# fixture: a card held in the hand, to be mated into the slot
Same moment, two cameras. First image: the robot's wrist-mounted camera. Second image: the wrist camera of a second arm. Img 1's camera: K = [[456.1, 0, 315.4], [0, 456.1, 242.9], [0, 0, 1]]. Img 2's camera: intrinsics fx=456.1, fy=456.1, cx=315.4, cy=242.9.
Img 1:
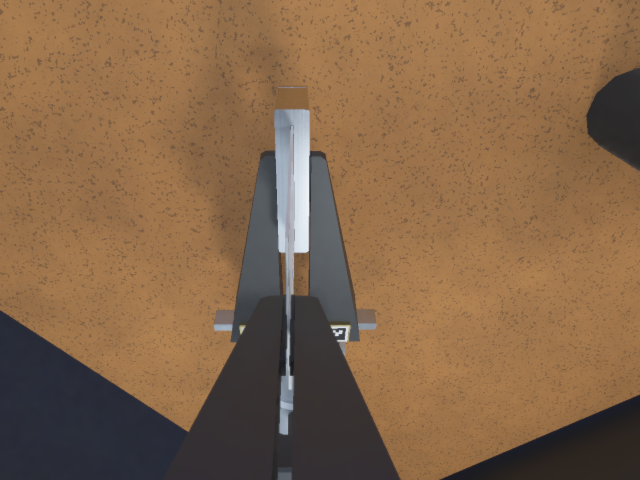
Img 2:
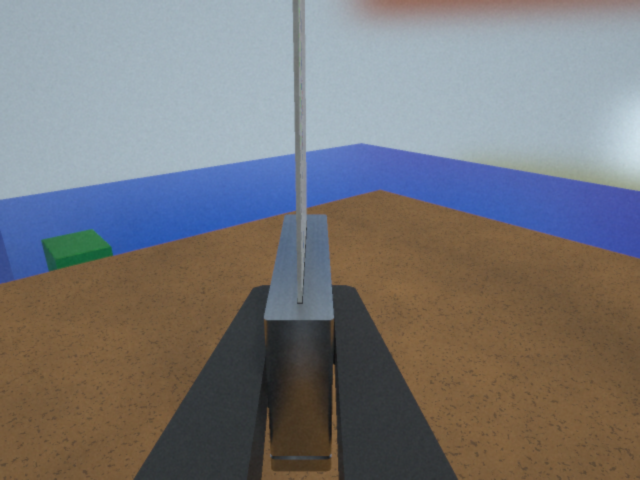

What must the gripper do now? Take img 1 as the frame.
It's lined up and straight, so slide it straight in.
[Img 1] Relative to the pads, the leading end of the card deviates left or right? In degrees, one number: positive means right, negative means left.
0
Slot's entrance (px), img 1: [292, 187]
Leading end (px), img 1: [292, 187]
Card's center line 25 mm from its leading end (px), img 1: [291, 215]
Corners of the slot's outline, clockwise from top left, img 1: [290, 128], [293, 128], [294, 238], [292, 238]
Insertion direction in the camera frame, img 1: [-0.03, -0.53, 0.85]
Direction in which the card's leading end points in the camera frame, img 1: [-0.03, -0.53, 0.85]
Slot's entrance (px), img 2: [303, 253]
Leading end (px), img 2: [303, 253]
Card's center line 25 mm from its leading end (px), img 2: [302, 159]
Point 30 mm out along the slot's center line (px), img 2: [301, 138]
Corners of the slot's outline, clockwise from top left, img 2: [303, 221], [307, 221], [302, 301], [296, 301]
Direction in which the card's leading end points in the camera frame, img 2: [0.00, 0.93, 0.37]
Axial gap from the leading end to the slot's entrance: 0.2 mm
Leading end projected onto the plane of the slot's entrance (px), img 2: [303, 253]
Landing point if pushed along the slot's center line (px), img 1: [292, 187]
